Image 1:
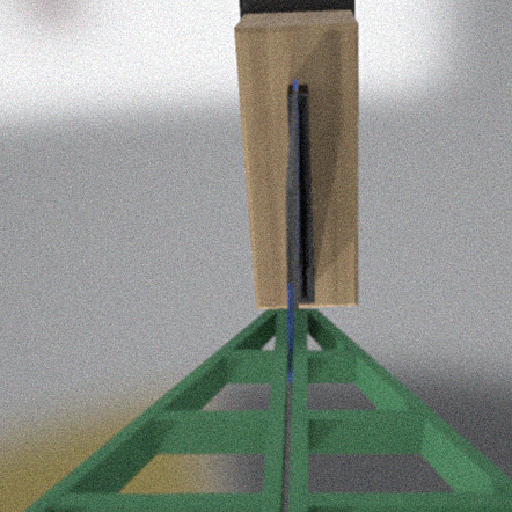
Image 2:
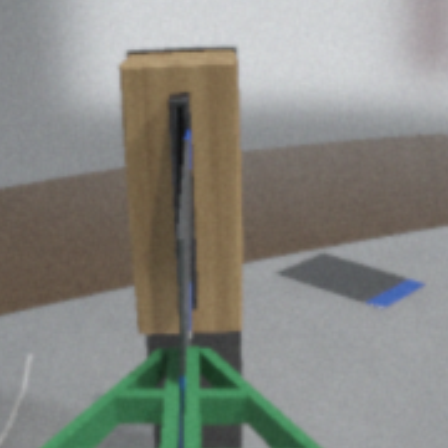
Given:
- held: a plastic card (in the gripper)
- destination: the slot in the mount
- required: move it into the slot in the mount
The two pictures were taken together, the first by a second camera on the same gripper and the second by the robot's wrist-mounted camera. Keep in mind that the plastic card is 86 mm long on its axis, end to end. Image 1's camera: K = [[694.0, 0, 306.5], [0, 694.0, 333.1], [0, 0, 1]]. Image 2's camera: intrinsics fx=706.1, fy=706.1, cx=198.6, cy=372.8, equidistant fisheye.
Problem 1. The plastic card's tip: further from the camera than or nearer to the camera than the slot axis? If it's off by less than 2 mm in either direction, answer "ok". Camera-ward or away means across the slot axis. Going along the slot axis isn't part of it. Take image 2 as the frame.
Further

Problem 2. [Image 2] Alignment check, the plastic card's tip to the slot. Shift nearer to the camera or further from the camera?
Nearer

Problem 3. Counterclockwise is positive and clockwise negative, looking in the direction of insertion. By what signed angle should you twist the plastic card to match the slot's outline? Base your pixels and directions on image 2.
+2°
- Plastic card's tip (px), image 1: [296, 186]
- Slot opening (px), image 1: [302, 207]
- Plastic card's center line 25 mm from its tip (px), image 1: [295, 219]
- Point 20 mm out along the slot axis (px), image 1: [301, 235]
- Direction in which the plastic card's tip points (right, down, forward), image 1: [0.00, -0.49, 0.87]
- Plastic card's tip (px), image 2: [189, 230]
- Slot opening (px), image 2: [183, 209]
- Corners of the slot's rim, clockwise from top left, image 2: [176, 110], [181, 110], [190, 300], [185, 300]
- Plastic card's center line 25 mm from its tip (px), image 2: [187, 264]
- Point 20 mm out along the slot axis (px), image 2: [182, 233]
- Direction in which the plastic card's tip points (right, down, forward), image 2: [0.00, -0.49, 0.87]
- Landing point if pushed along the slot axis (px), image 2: [189, 230]
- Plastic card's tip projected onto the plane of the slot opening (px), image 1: [296, 186]

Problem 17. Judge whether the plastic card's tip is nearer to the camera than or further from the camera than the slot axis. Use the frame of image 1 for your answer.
Nearer

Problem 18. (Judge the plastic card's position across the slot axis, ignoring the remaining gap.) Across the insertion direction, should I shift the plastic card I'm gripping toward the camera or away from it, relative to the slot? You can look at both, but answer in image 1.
I should shift it away from the camera.
